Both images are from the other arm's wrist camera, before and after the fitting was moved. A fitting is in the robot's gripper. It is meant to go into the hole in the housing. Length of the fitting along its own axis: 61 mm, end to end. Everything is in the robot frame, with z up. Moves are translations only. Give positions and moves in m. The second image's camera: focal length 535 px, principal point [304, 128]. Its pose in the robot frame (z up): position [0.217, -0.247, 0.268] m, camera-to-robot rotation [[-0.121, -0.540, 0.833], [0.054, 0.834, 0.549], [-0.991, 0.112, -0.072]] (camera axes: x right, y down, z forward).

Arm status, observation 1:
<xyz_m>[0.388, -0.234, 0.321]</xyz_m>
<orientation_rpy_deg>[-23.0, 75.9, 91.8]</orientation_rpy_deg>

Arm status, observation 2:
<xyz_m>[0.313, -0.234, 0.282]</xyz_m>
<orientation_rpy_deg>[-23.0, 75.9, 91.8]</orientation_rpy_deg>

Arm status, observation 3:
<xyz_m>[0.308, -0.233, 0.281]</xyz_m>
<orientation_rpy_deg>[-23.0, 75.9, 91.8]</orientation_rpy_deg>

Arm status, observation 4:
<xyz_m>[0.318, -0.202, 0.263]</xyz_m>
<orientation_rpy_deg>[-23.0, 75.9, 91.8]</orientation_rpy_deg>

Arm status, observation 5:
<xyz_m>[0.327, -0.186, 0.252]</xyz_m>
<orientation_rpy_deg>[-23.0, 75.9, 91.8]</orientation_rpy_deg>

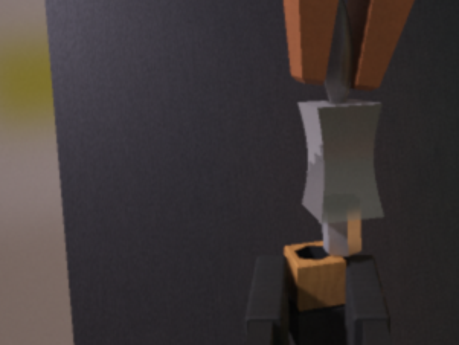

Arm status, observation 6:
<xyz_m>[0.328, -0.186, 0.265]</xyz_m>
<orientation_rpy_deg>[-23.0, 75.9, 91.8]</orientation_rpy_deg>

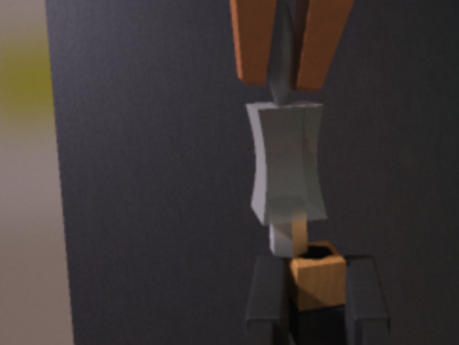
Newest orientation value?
[-23.0, 75.9, 91.8]

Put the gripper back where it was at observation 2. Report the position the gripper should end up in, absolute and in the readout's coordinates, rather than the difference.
[0.313, -0.234, 0.282]
